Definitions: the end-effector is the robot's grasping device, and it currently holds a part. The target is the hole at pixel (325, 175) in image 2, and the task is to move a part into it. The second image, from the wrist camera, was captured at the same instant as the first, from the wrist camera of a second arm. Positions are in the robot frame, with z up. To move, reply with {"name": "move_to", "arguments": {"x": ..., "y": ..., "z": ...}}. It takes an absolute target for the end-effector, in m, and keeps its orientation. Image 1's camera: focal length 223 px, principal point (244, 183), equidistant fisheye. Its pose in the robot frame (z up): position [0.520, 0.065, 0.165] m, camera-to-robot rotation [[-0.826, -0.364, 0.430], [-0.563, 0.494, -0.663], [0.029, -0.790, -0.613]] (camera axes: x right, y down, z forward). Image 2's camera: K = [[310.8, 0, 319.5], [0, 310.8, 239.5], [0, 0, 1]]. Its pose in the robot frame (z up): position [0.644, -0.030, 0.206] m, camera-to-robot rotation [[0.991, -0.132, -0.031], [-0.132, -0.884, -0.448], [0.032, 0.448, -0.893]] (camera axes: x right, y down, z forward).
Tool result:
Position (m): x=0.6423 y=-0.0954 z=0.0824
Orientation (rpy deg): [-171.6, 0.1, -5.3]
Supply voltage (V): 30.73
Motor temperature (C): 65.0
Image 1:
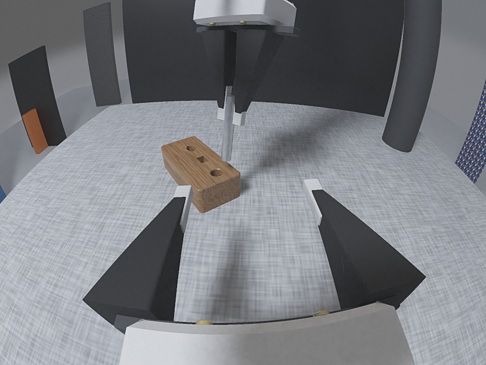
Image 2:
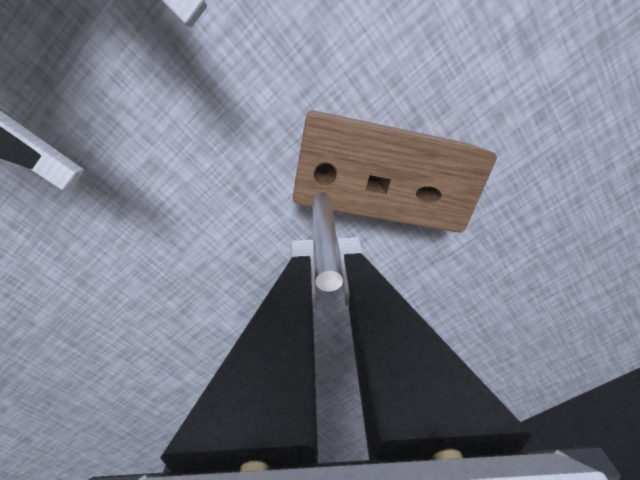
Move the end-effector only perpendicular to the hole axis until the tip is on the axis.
{"name": "move_to", "arguments": {"x": 0.6464, "y": -0.0846, "z": 0.0824}}
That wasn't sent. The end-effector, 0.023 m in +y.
{"name": "move_to", "arguments": {"x": 0.6423, "y": -0.0724, "z": 0.0824}}
